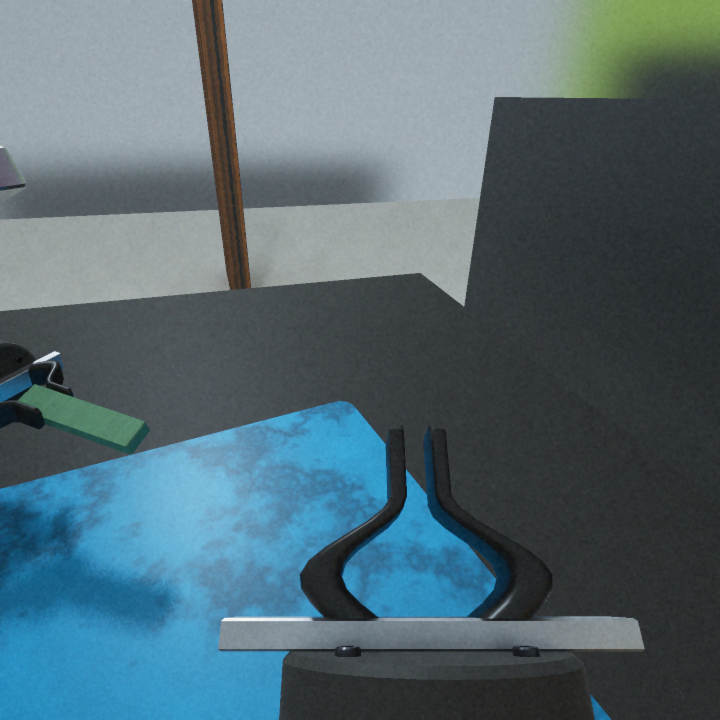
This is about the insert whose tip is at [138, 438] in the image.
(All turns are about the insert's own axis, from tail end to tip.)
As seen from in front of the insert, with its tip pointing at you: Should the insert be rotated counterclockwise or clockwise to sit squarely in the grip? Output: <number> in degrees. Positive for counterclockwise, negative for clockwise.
-19

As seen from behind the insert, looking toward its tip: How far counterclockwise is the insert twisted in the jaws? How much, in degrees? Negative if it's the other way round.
-19
